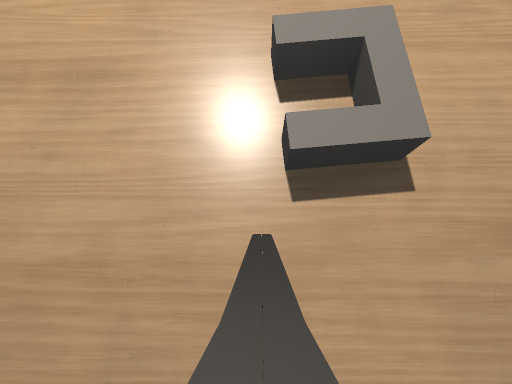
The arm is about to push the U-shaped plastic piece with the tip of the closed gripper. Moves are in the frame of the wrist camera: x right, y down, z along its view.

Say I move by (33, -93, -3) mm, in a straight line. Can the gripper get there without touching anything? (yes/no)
no

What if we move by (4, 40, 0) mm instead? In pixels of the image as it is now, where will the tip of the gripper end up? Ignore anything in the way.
(268, 315)

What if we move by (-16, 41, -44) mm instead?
(219, 377)
